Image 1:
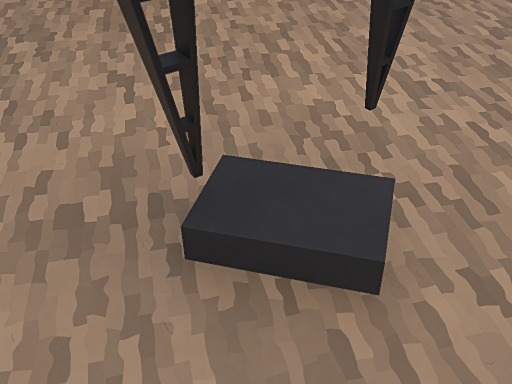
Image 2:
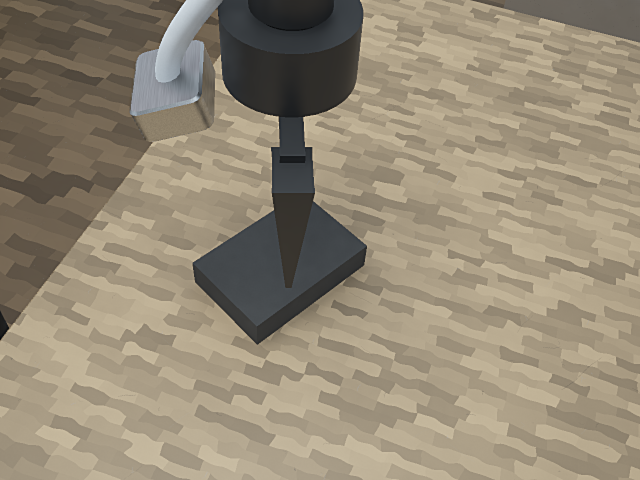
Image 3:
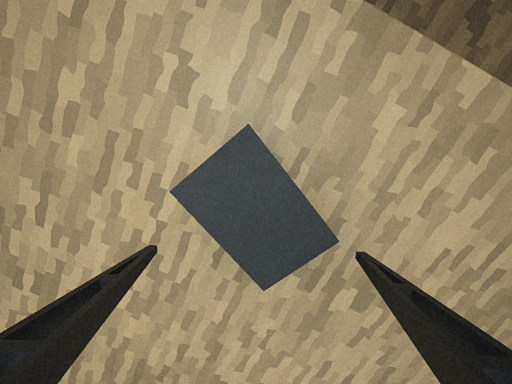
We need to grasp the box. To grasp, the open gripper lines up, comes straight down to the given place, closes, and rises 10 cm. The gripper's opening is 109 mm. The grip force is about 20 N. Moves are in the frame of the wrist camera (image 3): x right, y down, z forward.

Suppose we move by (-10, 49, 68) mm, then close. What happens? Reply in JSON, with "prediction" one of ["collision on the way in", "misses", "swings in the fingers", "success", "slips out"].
{"prediction": "misses"}

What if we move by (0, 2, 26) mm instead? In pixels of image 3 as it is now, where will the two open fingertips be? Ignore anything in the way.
(175, 241) and (336, 246)

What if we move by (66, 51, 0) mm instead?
(277, 340) and (476, 347)

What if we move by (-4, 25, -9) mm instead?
(141, 302) and (356, 310)

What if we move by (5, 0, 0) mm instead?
(167, 248) and (365, 254)
